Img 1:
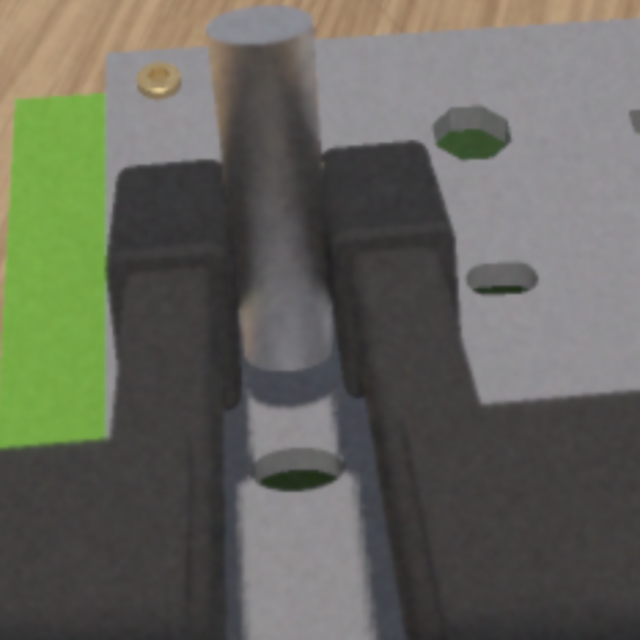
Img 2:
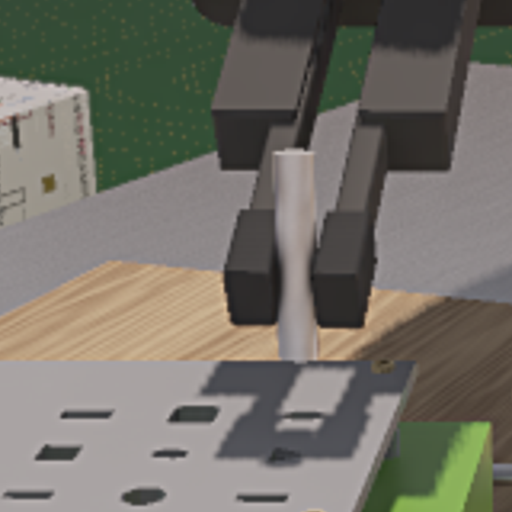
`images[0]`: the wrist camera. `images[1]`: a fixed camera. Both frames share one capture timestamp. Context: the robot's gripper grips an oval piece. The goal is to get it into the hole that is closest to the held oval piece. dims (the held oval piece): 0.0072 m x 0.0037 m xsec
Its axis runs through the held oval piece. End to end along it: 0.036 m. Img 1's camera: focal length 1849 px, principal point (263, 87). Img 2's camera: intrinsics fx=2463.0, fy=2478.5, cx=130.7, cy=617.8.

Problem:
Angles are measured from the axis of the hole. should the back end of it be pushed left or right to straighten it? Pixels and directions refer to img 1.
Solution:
right

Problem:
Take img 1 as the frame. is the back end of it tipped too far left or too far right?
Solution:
left

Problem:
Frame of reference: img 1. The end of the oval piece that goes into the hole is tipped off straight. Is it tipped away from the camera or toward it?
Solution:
away

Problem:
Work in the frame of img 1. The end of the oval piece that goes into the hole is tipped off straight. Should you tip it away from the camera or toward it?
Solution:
toward

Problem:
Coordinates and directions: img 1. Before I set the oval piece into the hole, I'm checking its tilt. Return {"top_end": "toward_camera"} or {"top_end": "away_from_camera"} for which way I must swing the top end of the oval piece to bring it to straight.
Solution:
{"top_end": "away_from_camera"}

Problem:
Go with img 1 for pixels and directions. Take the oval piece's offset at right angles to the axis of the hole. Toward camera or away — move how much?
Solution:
2.9 mm toward the camera.
